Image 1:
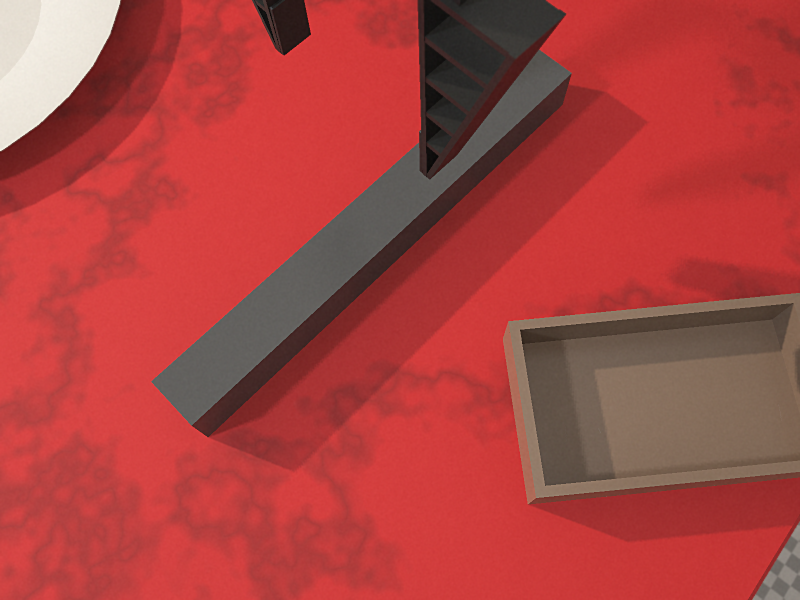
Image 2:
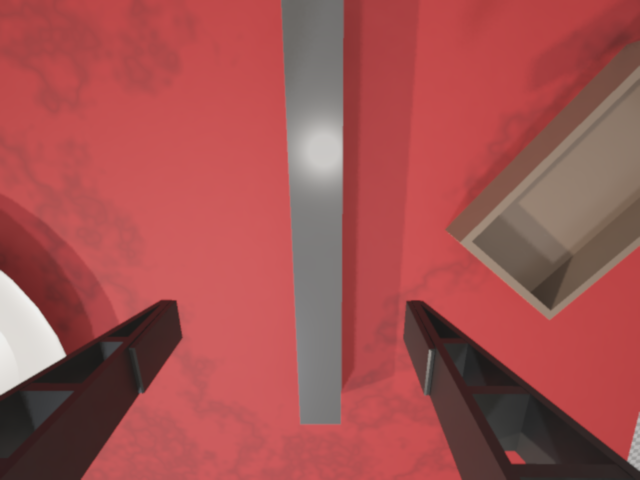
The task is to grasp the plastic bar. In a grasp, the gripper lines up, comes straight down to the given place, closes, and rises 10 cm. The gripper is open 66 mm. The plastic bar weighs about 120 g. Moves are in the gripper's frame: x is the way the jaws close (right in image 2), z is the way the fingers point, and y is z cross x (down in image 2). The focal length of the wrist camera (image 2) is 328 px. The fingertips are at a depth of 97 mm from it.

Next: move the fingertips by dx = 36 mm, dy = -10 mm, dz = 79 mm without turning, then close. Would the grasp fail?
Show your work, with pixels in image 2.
Open fingertips: (312, 219) and (441, 219)
Their height above the table: 15 mm
Way in: a finger hits the plastic bar at (311, 235).
Answer: Yes.

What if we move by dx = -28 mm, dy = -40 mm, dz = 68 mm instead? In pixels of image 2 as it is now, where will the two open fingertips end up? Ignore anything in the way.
(169, 160) and (314, 160)

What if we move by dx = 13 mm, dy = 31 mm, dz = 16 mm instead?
(243, 367) and (423, 368)
